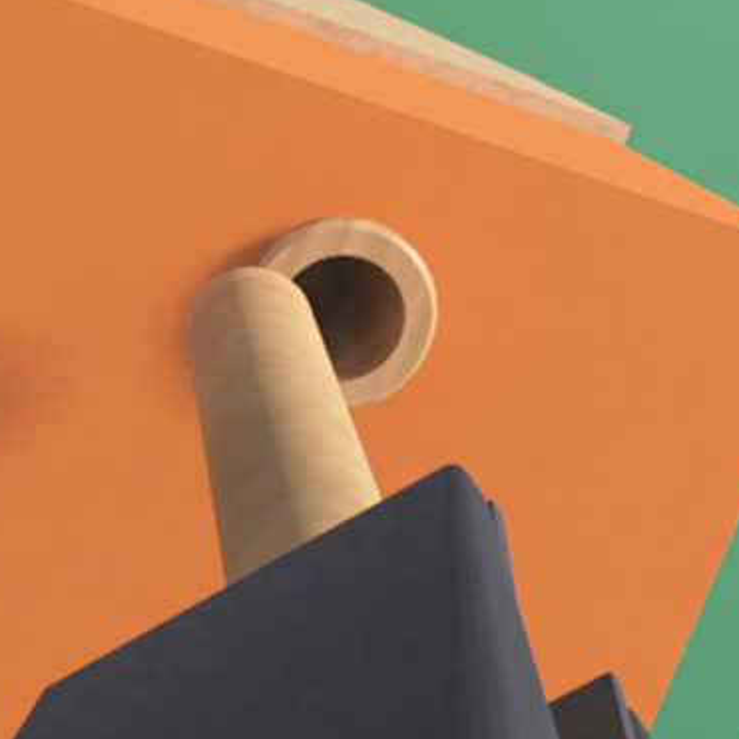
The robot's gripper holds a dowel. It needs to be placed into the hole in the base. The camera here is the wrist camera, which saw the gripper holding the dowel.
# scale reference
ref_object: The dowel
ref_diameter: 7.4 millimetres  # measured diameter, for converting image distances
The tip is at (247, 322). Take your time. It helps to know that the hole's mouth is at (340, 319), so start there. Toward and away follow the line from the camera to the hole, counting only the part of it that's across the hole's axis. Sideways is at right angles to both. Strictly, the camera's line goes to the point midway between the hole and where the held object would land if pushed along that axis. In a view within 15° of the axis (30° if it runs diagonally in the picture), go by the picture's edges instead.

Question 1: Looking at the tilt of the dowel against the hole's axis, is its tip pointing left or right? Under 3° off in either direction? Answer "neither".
right
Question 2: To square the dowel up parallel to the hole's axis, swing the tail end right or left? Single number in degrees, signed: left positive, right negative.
-4
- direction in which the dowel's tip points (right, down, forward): [-0.15, -0.33, 0.93]
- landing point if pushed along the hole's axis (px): (238, 304)
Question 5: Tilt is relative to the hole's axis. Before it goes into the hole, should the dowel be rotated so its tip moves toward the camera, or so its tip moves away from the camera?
It should be rotated so its tip moves away from the camera.
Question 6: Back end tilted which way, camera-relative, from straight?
Away from the camera.
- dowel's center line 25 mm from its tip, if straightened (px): (321, 484)
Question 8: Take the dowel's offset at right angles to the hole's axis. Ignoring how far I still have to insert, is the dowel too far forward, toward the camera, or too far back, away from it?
It's too far forward.
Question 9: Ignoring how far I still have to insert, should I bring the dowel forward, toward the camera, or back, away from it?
I should bring it back.
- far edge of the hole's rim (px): (370, 373)
